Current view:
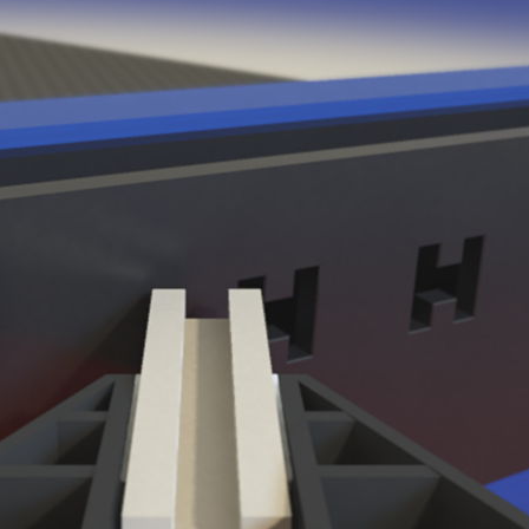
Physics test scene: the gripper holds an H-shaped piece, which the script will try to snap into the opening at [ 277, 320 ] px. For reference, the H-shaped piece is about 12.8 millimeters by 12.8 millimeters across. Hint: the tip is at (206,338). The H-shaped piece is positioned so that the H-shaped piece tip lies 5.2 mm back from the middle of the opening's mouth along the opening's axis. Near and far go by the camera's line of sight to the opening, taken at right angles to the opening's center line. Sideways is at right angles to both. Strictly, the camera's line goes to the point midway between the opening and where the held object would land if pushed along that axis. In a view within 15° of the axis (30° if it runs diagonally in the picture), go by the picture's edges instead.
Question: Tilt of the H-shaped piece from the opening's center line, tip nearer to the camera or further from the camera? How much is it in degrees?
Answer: further, 28°
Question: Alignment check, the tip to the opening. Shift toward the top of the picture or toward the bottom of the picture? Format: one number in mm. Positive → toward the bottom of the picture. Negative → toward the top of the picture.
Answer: -7
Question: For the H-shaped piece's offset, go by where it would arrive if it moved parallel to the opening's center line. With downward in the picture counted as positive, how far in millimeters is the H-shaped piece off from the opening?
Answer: +7 mm
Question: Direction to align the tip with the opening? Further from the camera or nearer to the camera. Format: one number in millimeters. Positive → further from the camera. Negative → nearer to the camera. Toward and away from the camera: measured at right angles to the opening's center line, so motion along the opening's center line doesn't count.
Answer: 13
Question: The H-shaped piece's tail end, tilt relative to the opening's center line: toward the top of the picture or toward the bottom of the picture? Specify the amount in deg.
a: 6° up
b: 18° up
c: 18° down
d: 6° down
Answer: c
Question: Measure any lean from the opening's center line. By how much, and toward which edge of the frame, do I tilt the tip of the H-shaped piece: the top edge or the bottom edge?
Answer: 18° toward the bottom edge
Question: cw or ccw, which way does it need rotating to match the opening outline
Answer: cw
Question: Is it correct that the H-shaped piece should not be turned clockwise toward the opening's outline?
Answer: No
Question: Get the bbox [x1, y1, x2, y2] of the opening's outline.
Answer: [233, 269, 320, 372]
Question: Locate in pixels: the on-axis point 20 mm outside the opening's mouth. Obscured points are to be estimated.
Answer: (376,382)
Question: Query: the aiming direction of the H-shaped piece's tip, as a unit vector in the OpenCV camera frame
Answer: [0.00, -0.26, 0.96]
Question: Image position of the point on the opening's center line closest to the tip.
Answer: (300,335)
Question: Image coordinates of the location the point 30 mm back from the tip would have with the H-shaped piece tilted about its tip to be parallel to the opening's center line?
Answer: (369,453)
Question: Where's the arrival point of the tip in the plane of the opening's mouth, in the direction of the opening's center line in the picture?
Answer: (184,323)
